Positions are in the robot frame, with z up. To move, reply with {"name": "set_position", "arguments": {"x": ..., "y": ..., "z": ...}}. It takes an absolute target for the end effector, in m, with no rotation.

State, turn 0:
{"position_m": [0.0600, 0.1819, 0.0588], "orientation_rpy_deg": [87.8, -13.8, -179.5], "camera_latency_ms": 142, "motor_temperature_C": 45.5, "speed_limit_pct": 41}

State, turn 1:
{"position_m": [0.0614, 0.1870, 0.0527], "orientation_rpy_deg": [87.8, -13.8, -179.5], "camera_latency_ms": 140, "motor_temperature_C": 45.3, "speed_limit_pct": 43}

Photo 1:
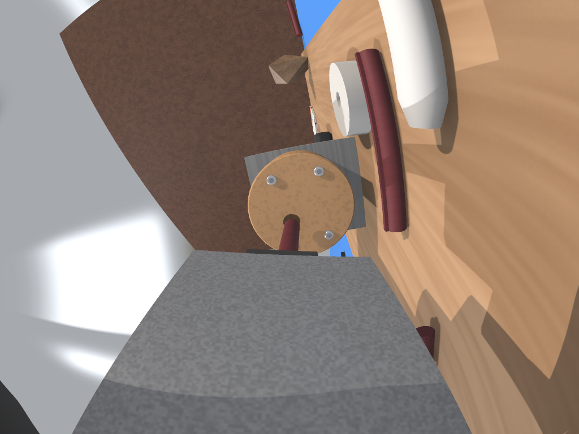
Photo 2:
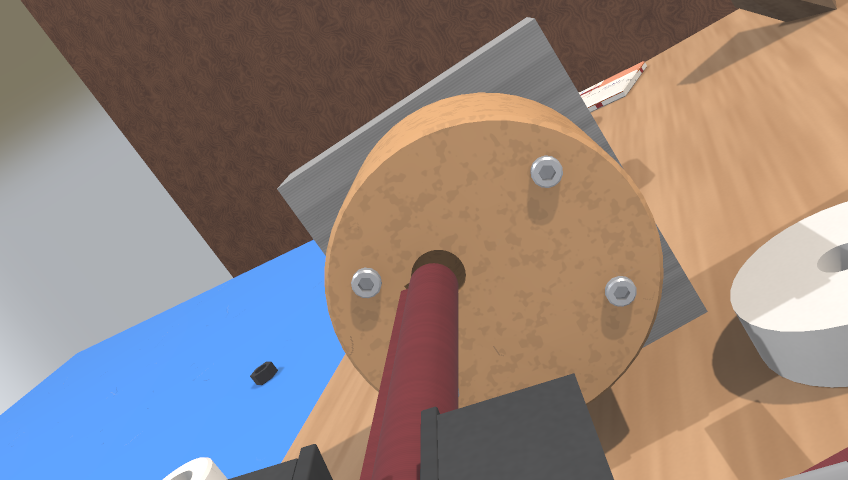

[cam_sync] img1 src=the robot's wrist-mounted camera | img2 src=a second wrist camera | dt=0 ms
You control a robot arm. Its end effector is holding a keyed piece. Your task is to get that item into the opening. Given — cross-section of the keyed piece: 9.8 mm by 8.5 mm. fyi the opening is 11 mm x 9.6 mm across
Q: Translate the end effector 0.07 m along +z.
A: {"name": "set_position", "arguments": {"x": 0.0614, "y": 0.1870, "z": 0.1227}}
